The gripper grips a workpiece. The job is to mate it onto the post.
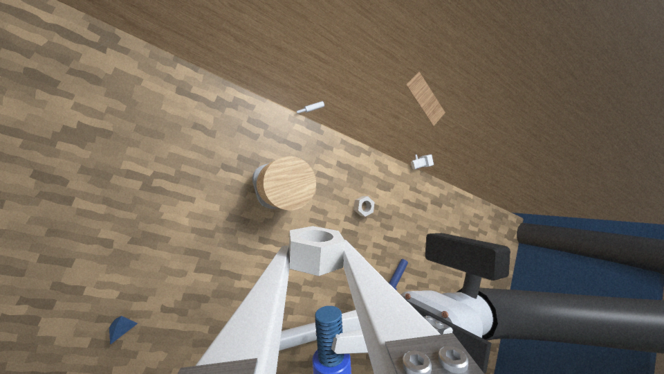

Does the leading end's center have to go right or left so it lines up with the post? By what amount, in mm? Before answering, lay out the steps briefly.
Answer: Leading end at (314, 261), post at (328, 313)
Gap along the axis ≈ 39.2 mm
Pushed straight on, it lands at (320, 331)
Its miss has a component of 9.4 px left
Scale that way ≈ 1.82 px/mm
Offset = 9.4 / 1.82 = 5.2 mm
Answer: 5.2 mm right
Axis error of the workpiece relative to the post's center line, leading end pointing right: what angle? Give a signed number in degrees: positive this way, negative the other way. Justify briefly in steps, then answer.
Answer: Leading end at (314, 261)
10 mm back along its center line: (316, 242)
If it were straight, that would be at (313, 242)
The difference has a component of 2.9 px right
At about 2.03 px/mm, that's 2.9 / 2.03 = 1.4 mm
Its back end leans asin(1.4 / 10) = 8° that way, so its leading end points left
Answer: -8
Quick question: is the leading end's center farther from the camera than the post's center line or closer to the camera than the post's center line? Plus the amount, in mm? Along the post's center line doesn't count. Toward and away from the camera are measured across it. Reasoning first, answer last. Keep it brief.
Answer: Leading end at (314, 261), post at (328, 313)
Gap along the axis ≈ 39.2 mm
Pushed straight on, it lands at (320, 331)
Its miss has a component of 17.1 px closer to the camera
Scale that way ≈ 1.22 px/mm
Offset = 17.1 / 1.22 = 14.0 mm
Answer: 14.0 mm closer
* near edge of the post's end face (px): (329, 321)
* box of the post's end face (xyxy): [315, 305, 340, 321]
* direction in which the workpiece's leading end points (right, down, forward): [-0.08, 0.98, 0.16]
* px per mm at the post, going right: 1.7
